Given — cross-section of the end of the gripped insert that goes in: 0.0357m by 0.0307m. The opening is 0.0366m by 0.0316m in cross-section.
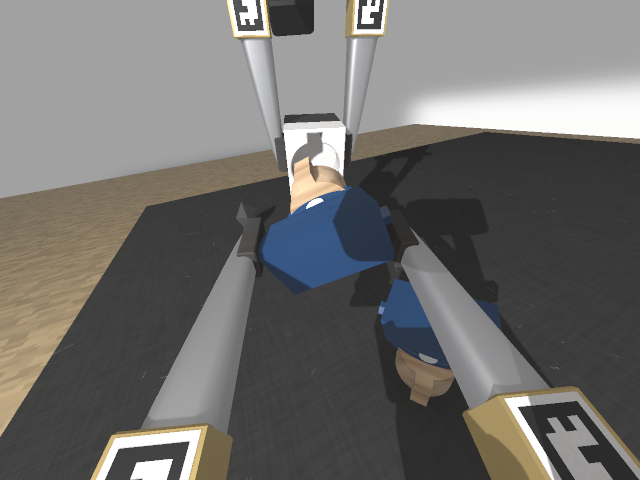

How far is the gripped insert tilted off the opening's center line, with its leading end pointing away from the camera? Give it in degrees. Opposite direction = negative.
-1
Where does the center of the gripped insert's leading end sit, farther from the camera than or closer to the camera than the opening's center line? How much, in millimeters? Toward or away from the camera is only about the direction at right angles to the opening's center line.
farther, 2.0 mm
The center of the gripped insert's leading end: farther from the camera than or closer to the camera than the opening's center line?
farther
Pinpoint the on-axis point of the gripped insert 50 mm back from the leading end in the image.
[328, 253]
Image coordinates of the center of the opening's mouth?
[316, 168]
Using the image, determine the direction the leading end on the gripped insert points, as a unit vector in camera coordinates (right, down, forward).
[-0.08, -0.66, 0.75]
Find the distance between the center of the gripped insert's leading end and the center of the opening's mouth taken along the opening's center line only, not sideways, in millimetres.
27.1 mm
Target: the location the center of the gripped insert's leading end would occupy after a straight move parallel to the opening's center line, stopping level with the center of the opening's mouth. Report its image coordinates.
[314, 171]
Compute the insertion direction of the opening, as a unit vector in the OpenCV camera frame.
[-0.11, -0.64, 0.76]
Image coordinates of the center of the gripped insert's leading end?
[318, 190]
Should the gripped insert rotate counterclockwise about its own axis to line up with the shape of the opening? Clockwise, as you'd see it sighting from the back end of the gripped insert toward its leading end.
no
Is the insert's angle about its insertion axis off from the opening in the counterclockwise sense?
Yes.
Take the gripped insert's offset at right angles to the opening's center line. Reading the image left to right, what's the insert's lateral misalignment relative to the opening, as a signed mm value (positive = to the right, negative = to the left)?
-1.7 mm
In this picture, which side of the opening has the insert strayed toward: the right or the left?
It has strayed toward the left.
